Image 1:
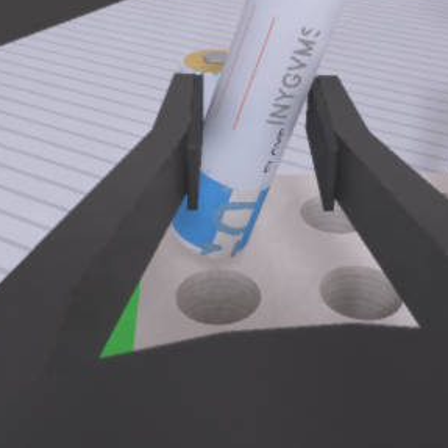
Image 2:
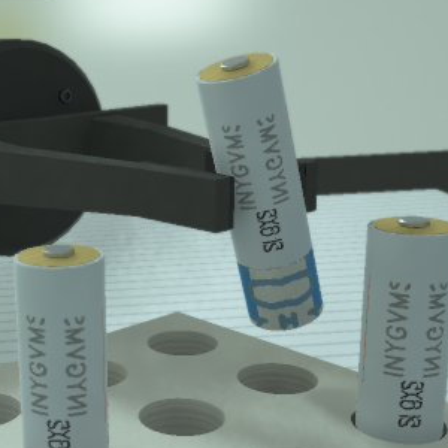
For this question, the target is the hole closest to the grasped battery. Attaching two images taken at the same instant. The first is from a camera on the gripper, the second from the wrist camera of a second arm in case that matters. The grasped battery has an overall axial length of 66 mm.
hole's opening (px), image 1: [218, 295]
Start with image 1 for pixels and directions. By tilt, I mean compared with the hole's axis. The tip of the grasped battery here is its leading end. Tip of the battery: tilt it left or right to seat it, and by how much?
Right by 17.6°
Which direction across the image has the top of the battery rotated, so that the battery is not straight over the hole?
Right
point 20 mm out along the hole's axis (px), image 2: [279, 304]
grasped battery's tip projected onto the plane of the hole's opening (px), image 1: [207, 296]
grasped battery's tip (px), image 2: [285, 311]
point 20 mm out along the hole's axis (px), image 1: [219, 223]
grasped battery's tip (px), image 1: [207, 233]
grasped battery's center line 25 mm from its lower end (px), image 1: [243, 138]
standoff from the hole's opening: 17.4 mm
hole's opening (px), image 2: [277, 378]
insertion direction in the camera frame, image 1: [-0.03, 0.92, 0.40]
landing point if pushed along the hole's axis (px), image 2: [283, 375]
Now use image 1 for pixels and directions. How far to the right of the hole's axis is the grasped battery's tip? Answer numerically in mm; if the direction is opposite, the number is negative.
-2.6
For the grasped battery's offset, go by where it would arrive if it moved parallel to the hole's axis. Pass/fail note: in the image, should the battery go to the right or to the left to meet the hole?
To the right
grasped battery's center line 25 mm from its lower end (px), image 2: [268, 224]
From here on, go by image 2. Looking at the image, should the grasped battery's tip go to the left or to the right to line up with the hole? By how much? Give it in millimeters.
1.6 mm left
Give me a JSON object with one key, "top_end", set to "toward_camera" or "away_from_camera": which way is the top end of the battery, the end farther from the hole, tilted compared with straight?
{"top_end": "toward_camera"}
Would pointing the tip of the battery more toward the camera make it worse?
No
